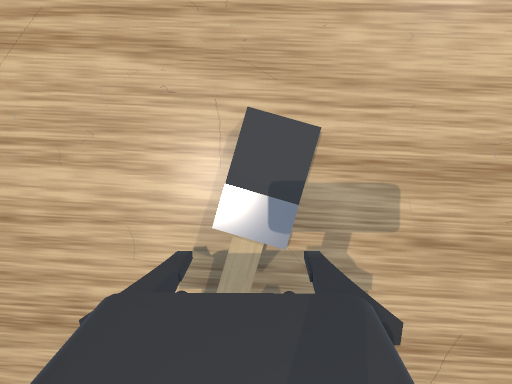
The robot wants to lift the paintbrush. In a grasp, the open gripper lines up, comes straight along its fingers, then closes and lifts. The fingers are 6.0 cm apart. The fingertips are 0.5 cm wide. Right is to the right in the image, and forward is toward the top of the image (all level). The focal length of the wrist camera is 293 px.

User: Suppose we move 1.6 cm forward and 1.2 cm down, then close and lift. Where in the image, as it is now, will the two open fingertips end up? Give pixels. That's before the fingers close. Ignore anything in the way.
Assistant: (197, 223) and (301, 222)

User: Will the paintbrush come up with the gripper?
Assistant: Yes.
